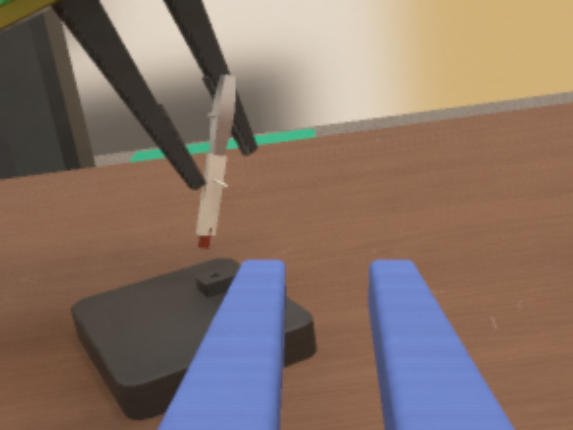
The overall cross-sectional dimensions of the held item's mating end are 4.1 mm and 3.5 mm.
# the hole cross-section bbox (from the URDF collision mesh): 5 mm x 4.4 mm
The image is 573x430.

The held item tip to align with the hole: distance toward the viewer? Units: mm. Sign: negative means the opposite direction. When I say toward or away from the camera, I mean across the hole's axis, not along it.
6

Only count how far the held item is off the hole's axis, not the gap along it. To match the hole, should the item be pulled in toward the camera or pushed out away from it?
Pulled in
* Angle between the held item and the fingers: 37°
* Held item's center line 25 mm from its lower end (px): [213, 182]

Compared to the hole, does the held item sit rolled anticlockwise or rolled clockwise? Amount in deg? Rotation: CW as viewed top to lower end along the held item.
Can't tell exactly from this view: somewhere between 52° clockwise and 30° anticlockwise. A closer look or another angle would help.
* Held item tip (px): [203, 247]

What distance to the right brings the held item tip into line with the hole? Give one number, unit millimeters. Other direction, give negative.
2

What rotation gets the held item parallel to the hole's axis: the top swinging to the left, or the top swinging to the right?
Left

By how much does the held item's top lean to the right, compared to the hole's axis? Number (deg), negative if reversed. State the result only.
18
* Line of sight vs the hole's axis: 68°
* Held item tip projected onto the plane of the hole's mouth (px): [208, 270]
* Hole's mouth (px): [214, 275]
